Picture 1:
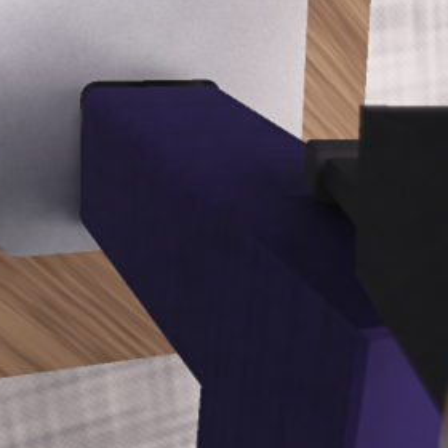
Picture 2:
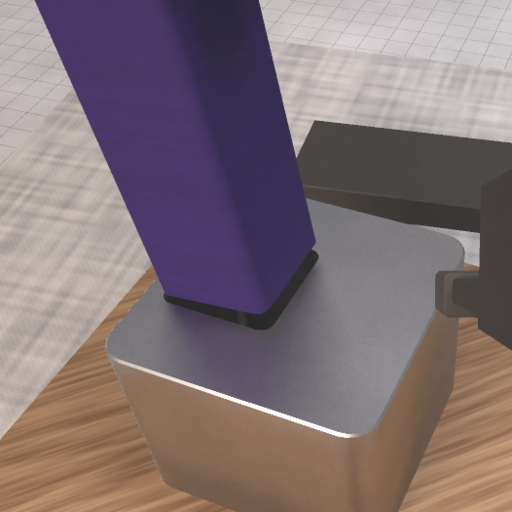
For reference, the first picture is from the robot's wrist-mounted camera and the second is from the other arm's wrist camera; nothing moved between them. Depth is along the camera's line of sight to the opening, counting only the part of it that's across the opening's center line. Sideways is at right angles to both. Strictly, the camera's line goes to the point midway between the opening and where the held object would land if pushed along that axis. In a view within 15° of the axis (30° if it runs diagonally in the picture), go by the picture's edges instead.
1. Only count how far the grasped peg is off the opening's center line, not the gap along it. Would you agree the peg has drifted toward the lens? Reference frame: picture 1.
Yes
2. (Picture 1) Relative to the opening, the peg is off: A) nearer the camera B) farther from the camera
A
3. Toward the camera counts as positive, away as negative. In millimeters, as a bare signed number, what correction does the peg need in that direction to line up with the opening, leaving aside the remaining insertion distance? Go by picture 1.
-0.6
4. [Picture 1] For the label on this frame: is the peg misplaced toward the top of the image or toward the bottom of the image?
Bottom
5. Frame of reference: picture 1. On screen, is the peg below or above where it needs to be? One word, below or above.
below
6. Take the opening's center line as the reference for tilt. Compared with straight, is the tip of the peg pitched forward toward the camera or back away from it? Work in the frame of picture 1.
The tip is pitched forward toward the camera.
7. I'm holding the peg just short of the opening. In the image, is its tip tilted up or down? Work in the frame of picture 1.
Up
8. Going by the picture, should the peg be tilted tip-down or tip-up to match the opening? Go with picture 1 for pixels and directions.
tip-down
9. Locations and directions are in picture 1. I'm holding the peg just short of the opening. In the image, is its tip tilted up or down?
Up
